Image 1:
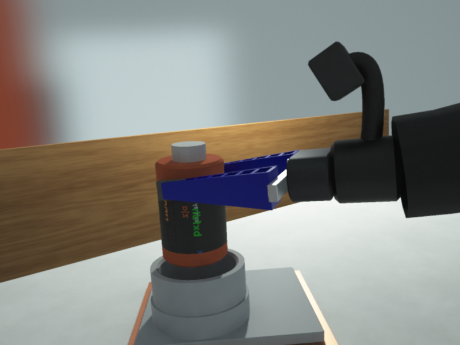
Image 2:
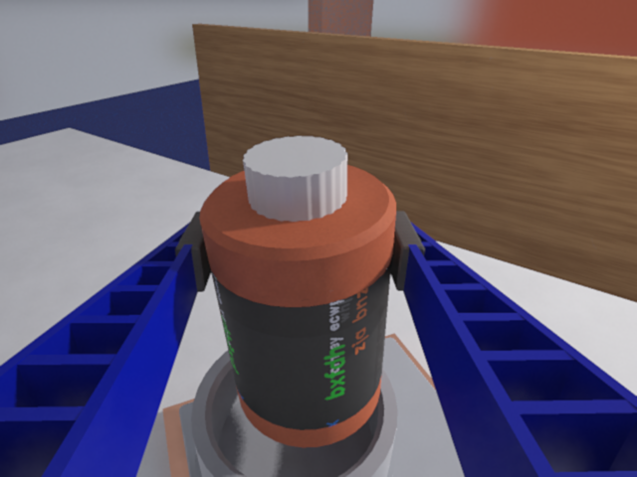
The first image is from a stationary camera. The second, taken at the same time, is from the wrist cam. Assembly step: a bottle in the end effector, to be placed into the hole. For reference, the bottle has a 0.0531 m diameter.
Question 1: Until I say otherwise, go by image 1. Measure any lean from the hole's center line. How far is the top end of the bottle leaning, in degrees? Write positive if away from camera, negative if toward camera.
-3.3°

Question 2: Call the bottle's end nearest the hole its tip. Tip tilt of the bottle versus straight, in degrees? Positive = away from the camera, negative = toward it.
+3.3°

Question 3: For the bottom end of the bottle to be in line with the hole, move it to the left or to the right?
right

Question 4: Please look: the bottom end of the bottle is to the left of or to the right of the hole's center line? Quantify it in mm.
left, 1.2 mm

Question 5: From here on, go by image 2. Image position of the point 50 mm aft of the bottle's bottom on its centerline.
(302, 279)

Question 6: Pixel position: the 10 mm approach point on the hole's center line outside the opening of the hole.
(295, 380)

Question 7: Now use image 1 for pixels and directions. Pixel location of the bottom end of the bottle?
(195, 254)

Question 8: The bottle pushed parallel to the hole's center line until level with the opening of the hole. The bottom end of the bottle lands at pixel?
(196, 259)

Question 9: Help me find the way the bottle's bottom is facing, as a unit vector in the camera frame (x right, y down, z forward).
[0.04, 0.97, 0.23]

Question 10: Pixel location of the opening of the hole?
(197, 262)

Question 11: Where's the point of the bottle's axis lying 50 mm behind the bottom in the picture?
(191, 195)

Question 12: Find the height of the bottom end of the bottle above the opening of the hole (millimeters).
5.0 mm

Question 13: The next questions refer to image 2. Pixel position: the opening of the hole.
(295, 398)

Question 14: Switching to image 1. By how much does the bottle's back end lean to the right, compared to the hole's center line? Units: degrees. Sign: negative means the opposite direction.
0.8

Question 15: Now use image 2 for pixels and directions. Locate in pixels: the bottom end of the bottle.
(309, 381)

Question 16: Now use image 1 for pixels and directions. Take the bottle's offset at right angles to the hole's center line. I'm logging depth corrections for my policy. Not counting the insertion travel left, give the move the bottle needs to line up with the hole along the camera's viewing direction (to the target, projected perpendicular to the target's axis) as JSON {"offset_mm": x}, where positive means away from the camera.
{"offset_mm": -6.4}

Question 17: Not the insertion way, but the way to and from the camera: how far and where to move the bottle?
6.4 mm closer to the camera

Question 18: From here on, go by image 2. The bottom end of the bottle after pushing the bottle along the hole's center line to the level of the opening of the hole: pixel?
(309, 389)

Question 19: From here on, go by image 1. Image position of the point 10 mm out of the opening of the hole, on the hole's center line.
(196, 250)
